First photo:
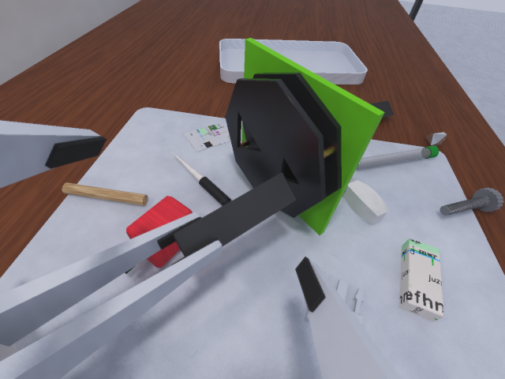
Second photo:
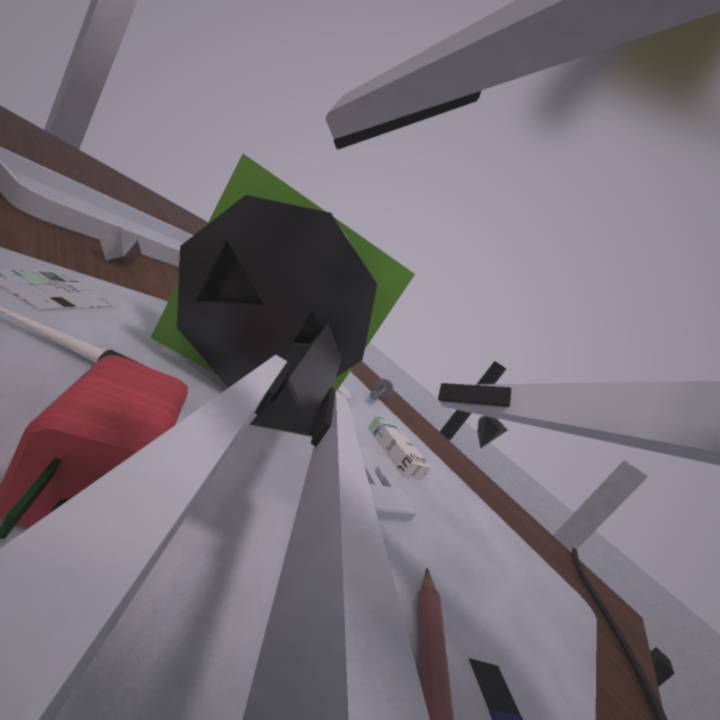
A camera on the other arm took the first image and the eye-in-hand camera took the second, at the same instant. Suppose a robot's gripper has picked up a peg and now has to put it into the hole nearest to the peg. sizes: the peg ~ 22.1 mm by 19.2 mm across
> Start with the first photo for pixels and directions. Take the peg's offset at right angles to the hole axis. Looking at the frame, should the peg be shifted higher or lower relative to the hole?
Higher
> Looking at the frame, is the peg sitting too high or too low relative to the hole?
Too low
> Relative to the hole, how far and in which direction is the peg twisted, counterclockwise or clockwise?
It's twisted 8° clockwise.
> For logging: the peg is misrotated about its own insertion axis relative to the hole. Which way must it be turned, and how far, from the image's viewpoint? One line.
counterclockwise 8 degrees
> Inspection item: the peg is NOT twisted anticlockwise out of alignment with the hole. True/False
True
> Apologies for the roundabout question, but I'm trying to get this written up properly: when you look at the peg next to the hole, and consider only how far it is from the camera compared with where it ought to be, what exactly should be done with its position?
Move it farther from the camera
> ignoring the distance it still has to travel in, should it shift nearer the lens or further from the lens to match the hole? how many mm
further from the lens, 6 mm
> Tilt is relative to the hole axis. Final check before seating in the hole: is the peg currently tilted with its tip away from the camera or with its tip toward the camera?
It is tilted with its tip 6° toward the camera.
